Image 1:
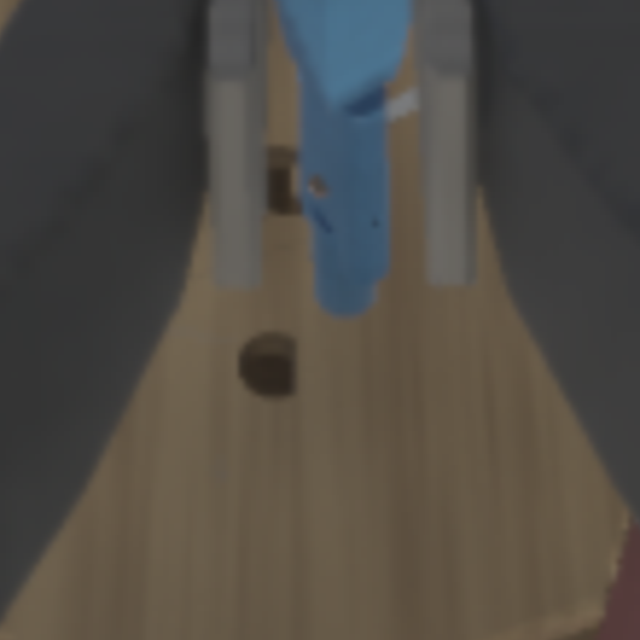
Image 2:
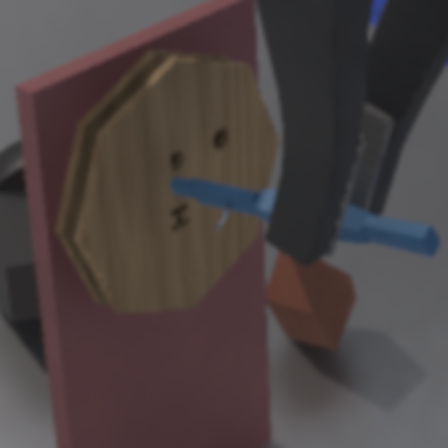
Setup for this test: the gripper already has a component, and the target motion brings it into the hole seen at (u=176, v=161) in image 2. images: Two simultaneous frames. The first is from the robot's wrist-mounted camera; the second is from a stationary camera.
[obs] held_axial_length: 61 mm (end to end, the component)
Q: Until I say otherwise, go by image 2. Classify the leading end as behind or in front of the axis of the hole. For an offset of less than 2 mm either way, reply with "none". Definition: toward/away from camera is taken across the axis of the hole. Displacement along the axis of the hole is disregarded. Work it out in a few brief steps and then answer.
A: Image 2: leading end at [174, 186], hole at [176, 161]
Image 1: leading end at [345, 289], hole at [273, 365]
Let g be the gap along the axis, d the offset away from image 2's camera, and s the offset downward in image 2
s ≈ 4.7 mm
In image 2 it looks 1.6 mm out along the axis: 0.76 g + 0.65 d - 0.01 s = 1.6
In image 1 it looks 3.7 mm across the axis (right is positive): -0.86 d + 0.51 s = 3.7
Solving: g = 3.5 mm, d = -1.5 mm
Final answer: none

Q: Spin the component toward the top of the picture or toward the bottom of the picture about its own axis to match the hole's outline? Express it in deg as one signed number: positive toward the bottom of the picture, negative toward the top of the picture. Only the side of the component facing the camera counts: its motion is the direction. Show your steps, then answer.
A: Across its leading end, its midline runs from [171, 192] to [178, 180]
Matched to the hole, that would run from [169, 189] to [179, 183]
So it's rolled about 32° toward the bottom of the picture
Final answer: -32

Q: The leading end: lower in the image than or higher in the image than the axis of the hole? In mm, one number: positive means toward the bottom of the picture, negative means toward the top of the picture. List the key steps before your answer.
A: Leading end at [174, 186], hole at [176, 161]
Gap along the axis ≈ 3.3 mm
Pushed straight in, it lands at [163, 181]
Its miss has a component of 23.3 px toward the bottom of the picture
Scale that way ≈ 4.96 px/mm
Offset = 23.3 / 4.96 = 4.7 mm
Final answer: +4.7

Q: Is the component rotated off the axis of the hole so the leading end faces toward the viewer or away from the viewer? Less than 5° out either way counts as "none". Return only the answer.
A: none

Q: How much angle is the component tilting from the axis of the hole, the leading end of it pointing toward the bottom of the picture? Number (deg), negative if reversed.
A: +8

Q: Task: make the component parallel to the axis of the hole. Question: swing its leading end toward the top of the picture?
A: yes

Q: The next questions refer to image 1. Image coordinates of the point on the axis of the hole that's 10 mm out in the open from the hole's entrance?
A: [287, 255]

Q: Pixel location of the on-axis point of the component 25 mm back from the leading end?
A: [341, 31]

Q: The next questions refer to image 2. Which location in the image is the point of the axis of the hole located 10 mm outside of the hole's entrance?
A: [211, 175]

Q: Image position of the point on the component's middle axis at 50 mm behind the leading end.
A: [382, 231]

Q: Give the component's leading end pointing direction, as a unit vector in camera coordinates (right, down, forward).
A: [-0.75, -0.21, 0.62]

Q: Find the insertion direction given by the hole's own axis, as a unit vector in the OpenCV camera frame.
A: [-0.69, -0.34, 0.63]

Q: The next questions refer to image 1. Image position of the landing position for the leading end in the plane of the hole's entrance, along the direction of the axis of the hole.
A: [340, 324]
